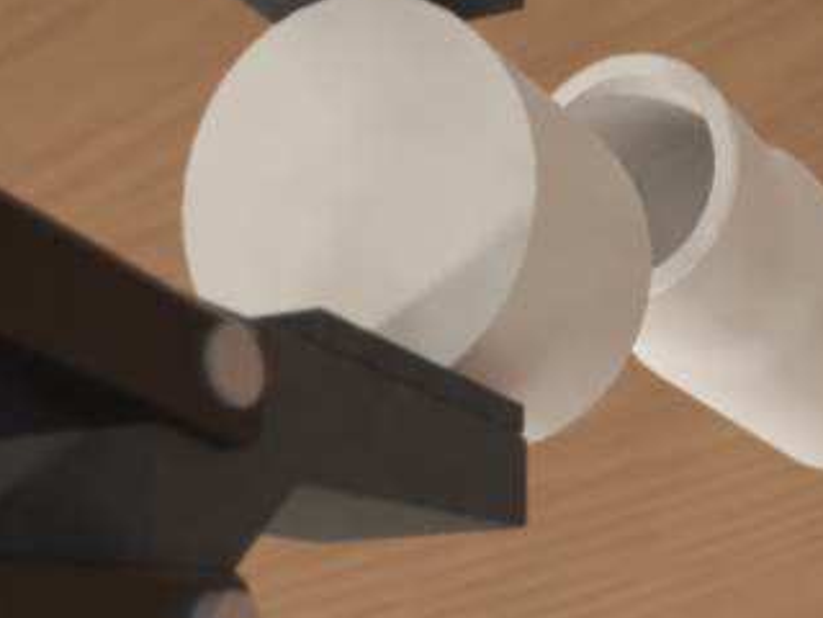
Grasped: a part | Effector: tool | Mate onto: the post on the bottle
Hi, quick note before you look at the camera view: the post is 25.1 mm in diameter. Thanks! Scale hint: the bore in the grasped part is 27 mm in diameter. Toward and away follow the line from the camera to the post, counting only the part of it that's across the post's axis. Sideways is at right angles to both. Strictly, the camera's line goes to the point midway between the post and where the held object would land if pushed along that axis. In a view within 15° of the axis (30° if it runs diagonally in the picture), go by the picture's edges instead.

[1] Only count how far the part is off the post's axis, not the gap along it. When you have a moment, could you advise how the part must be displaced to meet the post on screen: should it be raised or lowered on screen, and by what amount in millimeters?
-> Raised, 15 mm
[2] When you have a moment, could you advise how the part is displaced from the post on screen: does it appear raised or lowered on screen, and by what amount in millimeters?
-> Lowered, 15 mm
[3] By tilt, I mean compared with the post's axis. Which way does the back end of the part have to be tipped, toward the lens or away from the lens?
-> Away from the lens
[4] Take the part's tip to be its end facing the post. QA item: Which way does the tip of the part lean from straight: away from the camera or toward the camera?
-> The tip leans 5° away from the camera.
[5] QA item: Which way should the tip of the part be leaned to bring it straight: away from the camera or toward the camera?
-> The tip should be leaned 5° toward the camera.
